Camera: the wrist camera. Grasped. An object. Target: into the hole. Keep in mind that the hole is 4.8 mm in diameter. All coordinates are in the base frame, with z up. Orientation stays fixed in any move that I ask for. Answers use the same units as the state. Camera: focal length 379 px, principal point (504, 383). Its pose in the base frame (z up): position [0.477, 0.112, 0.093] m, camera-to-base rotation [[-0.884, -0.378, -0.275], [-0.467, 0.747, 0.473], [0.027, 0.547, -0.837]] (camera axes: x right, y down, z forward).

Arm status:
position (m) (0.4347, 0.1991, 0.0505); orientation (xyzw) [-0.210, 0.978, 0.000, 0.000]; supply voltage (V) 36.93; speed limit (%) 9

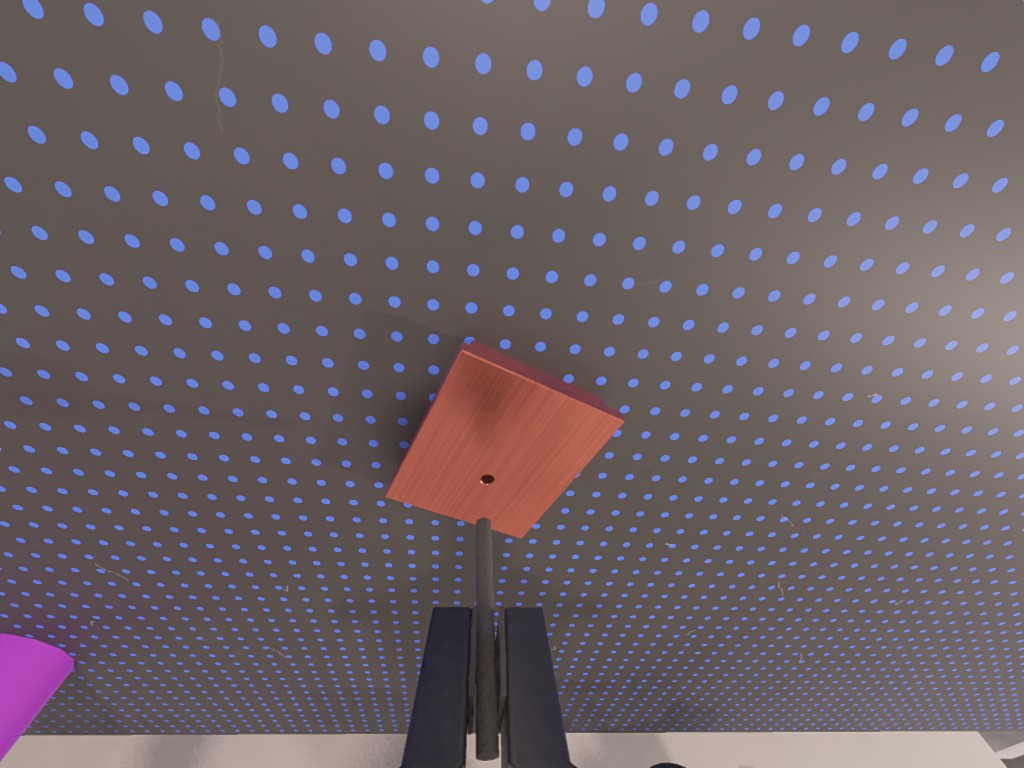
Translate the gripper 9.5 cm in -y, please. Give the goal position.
(0.4347, 0.1041, 0.0505)
